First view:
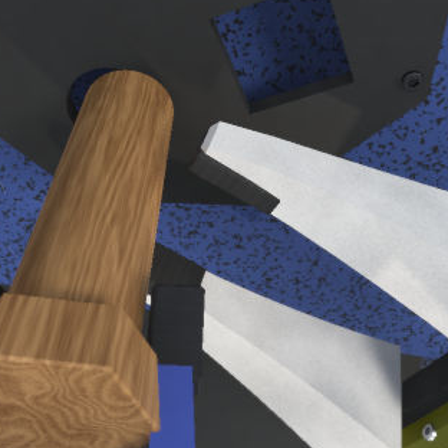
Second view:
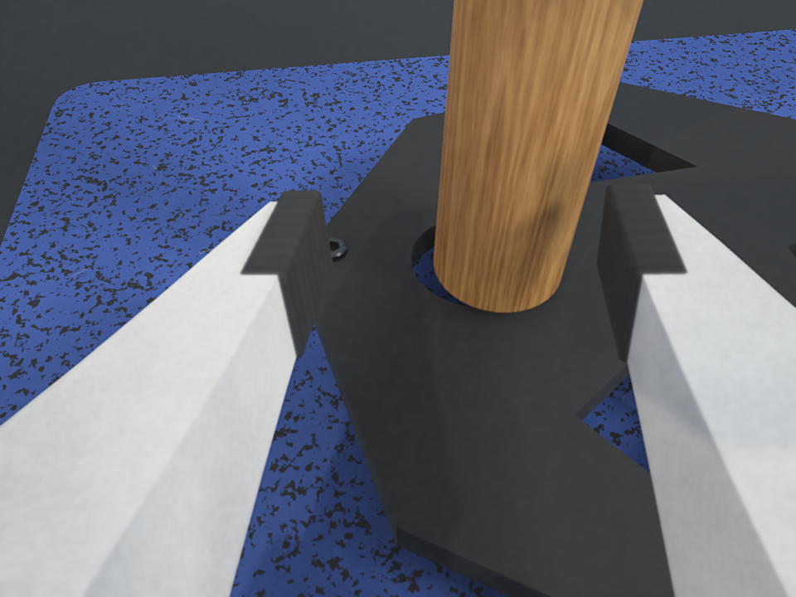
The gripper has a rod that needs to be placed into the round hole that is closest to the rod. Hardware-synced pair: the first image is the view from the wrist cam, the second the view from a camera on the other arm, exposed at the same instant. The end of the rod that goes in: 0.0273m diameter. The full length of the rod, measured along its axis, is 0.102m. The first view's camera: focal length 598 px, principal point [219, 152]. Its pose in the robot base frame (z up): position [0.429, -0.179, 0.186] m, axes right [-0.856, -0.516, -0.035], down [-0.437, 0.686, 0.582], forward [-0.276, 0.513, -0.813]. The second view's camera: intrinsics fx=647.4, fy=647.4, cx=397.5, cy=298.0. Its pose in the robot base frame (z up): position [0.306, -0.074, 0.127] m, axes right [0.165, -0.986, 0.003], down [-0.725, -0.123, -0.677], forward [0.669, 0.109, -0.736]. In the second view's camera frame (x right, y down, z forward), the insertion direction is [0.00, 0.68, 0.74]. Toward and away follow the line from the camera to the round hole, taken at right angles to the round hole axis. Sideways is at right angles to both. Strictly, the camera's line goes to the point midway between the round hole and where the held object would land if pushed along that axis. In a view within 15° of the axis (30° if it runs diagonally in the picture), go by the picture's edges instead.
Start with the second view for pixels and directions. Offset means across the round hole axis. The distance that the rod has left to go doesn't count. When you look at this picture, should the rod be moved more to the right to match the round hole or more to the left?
left
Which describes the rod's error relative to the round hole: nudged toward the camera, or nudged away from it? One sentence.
It's nudged toward the camera.
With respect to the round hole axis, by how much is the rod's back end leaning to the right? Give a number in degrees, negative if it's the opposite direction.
1
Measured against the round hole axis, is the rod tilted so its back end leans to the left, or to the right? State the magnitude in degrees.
Right, 1°
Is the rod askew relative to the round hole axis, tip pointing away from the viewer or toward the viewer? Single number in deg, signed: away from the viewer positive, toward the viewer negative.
1
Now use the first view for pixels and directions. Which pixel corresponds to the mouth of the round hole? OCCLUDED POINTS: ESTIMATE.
[111, 108]
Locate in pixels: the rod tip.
[129, 109]
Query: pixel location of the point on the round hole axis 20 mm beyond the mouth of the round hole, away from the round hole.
[99, 145]
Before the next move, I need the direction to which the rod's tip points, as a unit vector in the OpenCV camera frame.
[0.01, -0.58, 0.82]
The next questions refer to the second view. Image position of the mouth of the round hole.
[475, 259]
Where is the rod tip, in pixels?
[497, 263]
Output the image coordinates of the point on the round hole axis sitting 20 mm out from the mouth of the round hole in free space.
[484, 187]
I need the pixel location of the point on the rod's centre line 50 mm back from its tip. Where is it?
[538, 38]
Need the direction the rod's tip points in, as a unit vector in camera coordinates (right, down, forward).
[-0.02, 0.66, 0.75]
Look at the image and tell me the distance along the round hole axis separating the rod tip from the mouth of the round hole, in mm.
4 mm
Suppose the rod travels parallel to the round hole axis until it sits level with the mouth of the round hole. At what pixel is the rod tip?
[495, 275]
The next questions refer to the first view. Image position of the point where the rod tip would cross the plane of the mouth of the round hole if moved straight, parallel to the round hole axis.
[130, 104]
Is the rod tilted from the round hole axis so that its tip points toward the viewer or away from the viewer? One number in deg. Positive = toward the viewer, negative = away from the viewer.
-1
